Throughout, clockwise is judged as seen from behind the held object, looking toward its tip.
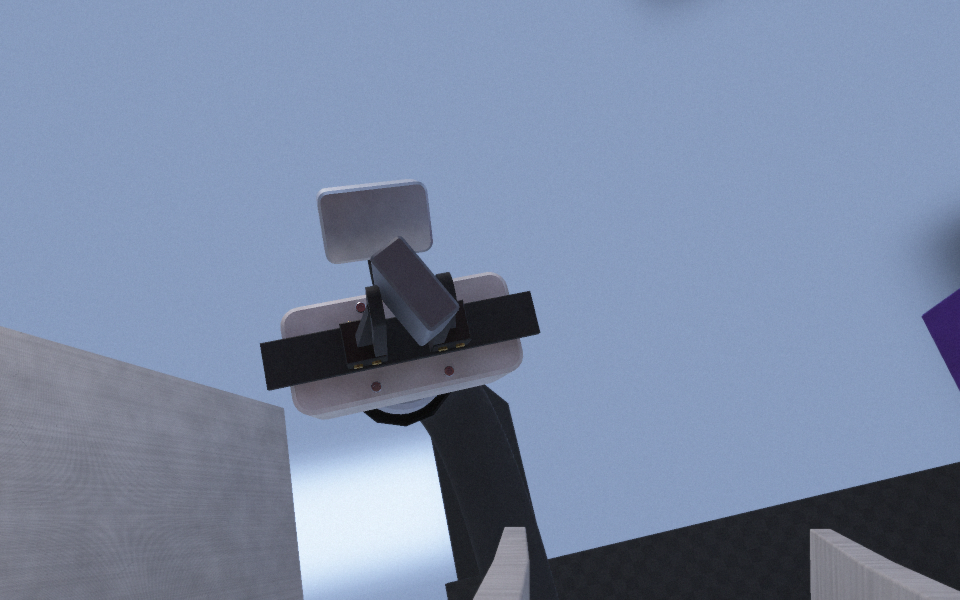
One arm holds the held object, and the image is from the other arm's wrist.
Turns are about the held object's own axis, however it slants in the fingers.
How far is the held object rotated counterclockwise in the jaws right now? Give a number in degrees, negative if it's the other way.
-28
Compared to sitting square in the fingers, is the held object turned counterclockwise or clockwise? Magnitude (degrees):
28 degrees clockwise
